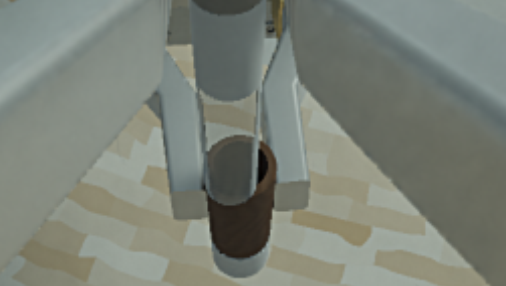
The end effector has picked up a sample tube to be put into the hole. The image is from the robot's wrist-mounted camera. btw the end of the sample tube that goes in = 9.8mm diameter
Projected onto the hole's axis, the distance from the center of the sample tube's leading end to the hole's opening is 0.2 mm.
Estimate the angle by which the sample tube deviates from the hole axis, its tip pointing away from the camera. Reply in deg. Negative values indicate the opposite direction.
1

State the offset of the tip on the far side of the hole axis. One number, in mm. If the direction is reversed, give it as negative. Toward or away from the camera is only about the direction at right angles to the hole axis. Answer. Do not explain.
-4.3

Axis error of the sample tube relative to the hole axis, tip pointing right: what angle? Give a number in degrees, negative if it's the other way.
0
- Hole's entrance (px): [240, 165]
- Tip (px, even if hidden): [230, 184]
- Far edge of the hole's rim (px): [240, 141]
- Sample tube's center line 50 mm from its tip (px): [228, 34]
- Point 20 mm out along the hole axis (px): [240, 114]
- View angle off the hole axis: 26°
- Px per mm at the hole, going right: 5.1
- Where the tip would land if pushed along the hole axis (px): [230, 184]
